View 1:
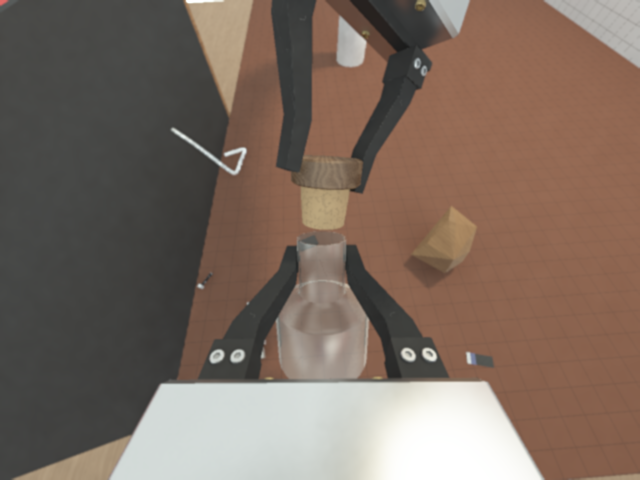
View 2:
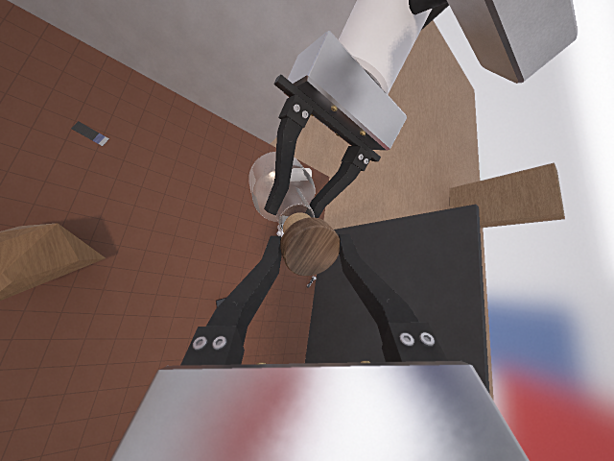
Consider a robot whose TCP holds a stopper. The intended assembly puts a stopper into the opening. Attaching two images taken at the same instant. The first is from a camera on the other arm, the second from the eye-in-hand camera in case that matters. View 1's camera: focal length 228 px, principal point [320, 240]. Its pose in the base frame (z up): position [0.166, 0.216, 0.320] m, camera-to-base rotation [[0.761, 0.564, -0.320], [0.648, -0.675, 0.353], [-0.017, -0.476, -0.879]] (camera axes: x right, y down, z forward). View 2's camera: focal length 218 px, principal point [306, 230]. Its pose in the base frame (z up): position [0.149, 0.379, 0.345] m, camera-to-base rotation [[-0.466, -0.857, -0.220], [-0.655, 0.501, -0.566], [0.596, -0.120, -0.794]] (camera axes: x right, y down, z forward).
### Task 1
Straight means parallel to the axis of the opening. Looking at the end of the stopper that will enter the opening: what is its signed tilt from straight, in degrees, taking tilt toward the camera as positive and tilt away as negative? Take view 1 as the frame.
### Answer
-6.1°

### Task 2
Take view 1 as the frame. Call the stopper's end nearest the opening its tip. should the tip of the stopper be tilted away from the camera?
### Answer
no

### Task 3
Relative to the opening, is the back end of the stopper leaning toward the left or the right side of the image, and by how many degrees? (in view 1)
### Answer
Toward the right side, 3.8 degrees

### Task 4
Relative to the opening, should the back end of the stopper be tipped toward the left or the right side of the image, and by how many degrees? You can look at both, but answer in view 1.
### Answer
Toward the left side, 3.8 degrees
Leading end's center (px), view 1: [323, 222]
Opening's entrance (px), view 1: [321, 237]
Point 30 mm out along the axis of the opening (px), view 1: [320, 191]
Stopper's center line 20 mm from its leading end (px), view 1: [324, 191]
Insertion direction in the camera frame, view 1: [0.01, 0.95, 0.30]
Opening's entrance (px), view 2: [297, 220]
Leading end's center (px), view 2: [298, 227]
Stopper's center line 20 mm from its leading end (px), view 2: [305, 239]
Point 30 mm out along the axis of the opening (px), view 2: [307, 240]
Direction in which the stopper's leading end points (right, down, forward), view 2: [-0.30, -0.46, 0.84]
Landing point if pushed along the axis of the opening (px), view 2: [295, 221]
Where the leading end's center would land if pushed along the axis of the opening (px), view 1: [323, 237]

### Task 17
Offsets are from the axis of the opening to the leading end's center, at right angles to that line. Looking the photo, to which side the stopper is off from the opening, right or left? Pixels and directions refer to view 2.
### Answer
Left

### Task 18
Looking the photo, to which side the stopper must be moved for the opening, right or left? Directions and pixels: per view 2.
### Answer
Right
